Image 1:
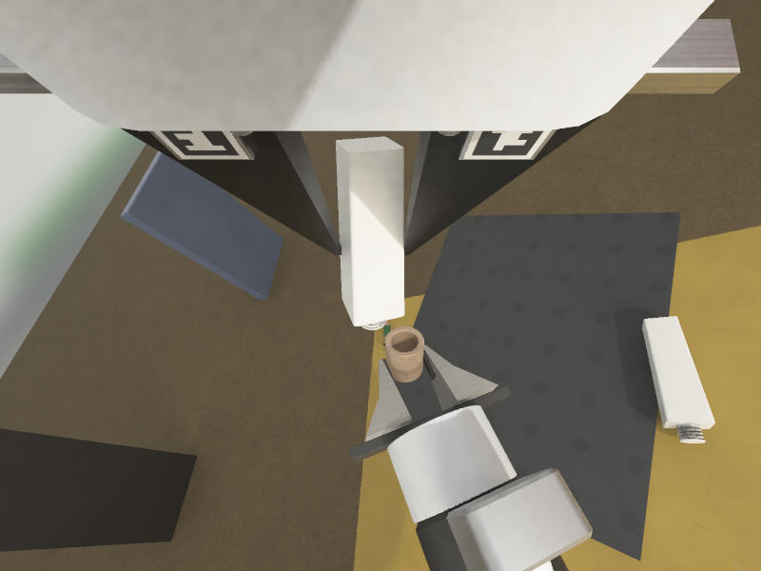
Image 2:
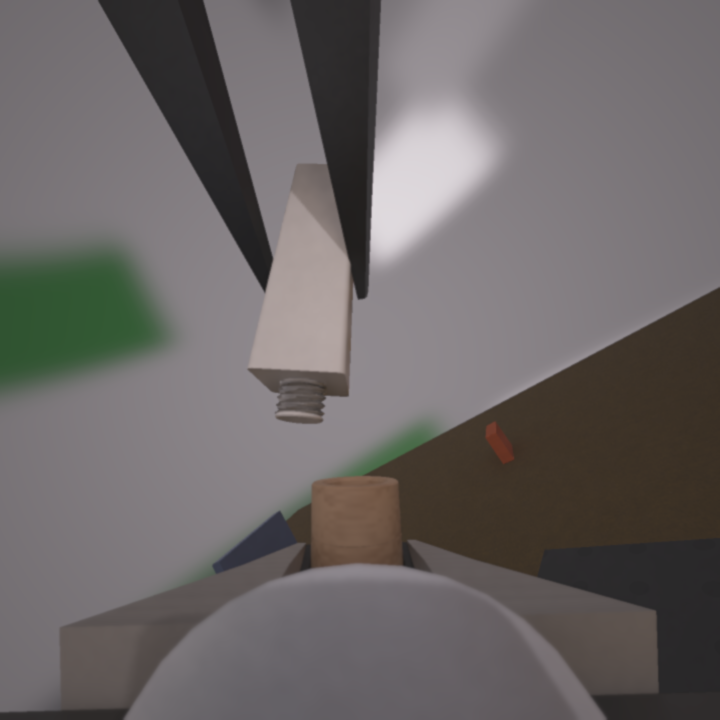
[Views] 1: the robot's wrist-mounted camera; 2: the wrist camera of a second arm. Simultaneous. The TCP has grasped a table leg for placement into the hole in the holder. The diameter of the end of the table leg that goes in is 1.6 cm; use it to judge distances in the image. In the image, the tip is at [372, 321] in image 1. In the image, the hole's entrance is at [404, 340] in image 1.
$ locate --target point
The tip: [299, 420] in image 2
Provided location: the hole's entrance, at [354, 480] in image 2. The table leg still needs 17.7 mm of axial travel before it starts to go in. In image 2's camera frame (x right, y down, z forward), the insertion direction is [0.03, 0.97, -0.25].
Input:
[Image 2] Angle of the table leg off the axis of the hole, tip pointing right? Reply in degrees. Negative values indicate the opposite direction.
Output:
-6
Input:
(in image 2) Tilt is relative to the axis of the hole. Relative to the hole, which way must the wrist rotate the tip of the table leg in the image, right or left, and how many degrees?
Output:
Right, 6 degrees
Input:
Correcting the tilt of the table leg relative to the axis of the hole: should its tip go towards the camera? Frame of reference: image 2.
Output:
No
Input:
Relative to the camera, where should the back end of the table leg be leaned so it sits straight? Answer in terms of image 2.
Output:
Toward the camera
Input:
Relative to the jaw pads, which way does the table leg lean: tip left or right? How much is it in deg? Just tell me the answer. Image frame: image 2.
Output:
0 degrees
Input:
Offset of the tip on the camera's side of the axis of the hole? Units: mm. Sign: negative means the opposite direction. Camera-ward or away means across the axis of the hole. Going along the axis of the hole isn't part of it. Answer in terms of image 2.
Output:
-8.2
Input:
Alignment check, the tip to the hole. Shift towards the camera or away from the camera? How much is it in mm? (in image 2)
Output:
Towards, 8.2 mm
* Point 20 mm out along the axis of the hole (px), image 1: [404, 318]
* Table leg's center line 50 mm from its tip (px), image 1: [370, 245]
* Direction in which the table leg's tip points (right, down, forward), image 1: [0.00, 0.82, 0.57]
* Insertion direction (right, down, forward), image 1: [0.05, 0.74, 0.67]
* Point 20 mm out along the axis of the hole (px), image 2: [353, 409]
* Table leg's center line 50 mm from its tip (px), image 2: [316, 286]
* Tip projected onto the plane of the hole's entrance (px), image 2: [298, 479]
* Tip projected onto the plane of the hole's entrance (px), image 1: [374, 341]
